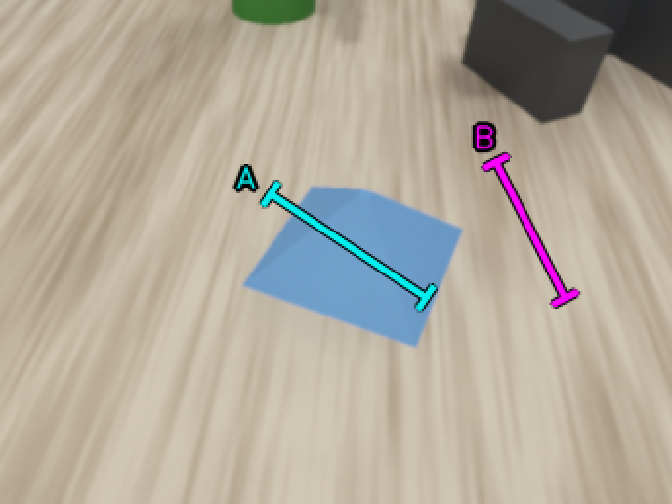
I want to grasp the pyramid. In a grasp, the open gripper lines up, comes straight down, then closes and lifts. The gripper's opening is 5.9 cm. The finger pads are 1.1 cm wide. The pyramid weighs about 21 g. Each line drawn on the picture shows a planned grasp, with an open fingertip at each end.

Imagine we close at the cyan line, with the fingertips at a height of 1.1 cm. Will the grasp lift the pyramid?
No.
